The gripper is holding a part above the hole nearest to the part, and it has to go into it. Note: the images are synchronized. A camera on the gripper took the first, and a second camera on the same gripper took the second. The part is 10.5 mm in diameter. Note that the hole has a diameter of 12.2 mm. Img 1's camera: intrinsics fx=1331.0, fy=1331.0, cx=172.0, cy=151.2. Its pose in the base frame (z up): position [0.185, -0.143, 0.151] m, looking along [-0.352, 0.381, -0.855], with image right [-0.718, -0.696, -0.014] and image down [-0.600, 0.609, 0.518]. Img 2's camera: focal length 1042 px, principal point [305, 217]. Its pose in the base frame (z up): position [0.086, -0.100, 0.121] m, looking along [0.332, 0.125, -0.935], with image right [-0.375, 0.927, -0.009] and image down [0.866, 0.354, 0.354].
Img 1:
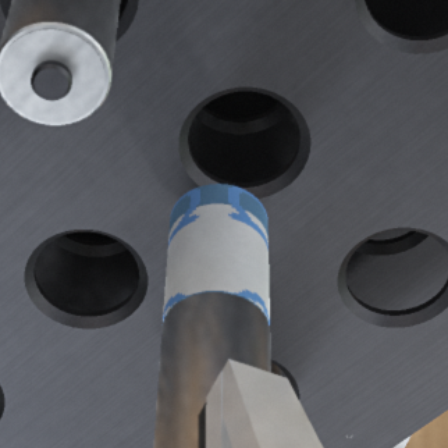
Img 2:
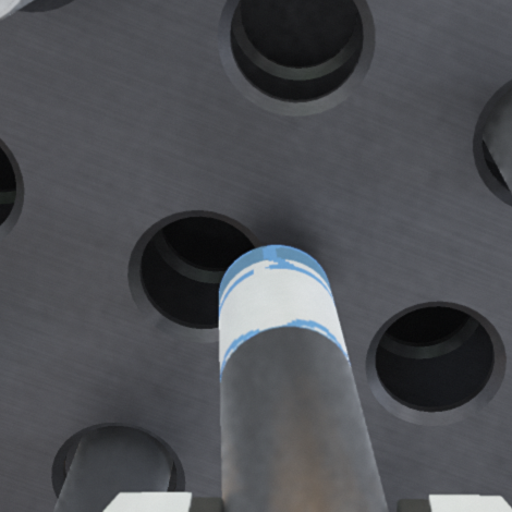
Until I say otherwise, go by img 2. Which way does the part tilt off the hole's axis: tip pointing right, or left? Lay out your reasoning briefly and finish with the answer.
Tip at [274, 295]
30 mm back along its center line: [300, 481]
If it were straight, that would be at [258, 484]
The difference has a component of 40.7 px right
At about 14.86 px/mm, that's 40.7 / 14.86 = 2.7 mm
Its back end leans asin(2.7 / 30) = 5° that way, so its tip points left
So: left
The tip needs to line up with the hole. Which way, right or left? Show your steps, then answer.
Tip at [274, 295], hole at [200, 278]
Gap along the axis ≈ 4.1 mm
Pushed straight in, it lands at [276, 277]
Its miss has a component of 74.7 px right
Scale that way ≈ 10.24 px/mm
Offset = 74.7 / 10.24 = 7.3 mm
So: left
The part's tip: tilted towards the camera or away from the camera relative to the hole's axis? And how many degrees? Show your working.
Tip at [274, 295]
30 mm back along its center line: [300, 481]
If it were straight, that would be at [258, 484]
The difference has a component of 8.1 px towards the camera
At about 12.62 px/mm, that's 8.1 / 12.62 = 0.6 mm
Its back end leans asin(0.6 / 30) = 1° that way, so its tip points away from the camera
So: away, 1 degree
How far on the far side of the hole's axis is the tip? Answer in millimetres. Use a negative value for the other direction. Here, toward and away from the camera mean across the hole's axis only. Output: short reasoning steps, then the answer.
Img 2: tip at [274, 295], hole at [200, 278]
Img 1: tip at [218, 220], hole at [244, 145]
Let g be the gap along the axis, d the offset away from img 2's camera, and s the offset to the right in img 2
s ≈ 7.3 mm
In img 2 it looks -0.1 mm out along the axis: 0.42 g + 0.9 d - 0.08 s = -0.1
In img 1 it looks 7.9 mm out along the axis: 0.52 g - 0.51 d + 0.69 s = 7.9
Solving: g = 4.1 mm, d = -1.4 mm
So: -1.4
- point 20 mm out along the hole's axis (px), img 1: [251, 254]
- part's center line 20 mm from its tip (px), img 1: [215, 353]
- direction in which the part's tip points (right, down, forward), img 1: [0.04, -0.59, 0.80]
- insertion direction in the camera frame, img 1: [0.01, -0.52, 0.86]
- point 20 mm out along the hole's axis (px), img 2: [174, 380]
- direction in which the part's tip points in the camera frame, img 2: [-0.08, -0.35, 0.93]
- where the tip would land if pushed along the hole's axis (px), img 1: [218, 199]
